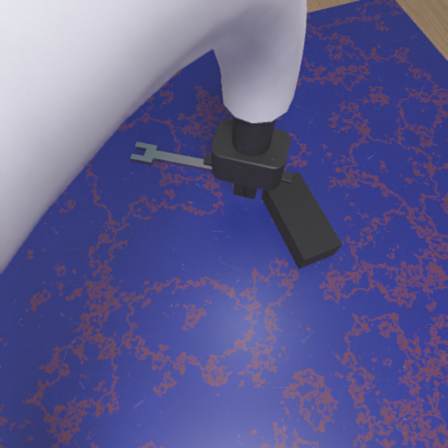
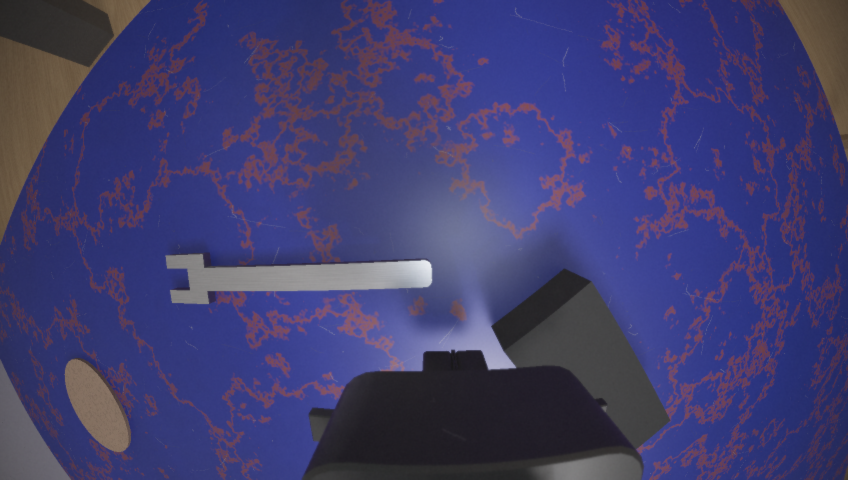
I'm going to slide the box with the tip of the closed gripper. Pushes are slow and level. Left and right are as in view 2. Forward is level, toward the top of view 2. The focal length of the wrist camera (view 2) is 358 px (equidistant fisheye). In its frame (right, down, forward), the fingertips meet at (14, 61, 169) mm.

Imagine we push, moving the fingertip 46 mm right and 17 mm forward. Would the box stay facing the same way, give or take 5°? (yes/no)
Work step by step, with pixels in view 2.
The push goes from (452, 363) to (545, 329).
In view 2, it goes mostly right.
The center of mass is at (588, 378). Projected to the push's height, it's at (591, 382).
The push's line passes above the center of mass.
Pushing right, above the center of mass, turns it clockwise.
Answer: no

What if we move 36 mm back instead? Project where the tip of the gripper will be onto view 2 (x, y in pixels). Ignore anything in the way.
(450, 421)

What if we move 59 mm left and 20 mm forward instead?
(333, 323)

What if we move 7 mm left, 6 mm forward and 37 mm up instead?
(440, 387)

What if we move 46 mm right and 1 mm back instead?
(542, 361)

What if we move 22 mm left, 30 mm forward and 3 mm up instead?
(406, 306)

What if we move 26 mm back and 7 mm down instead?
(450, 399)

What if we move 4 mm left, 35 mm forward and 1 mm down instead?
(445, 294)
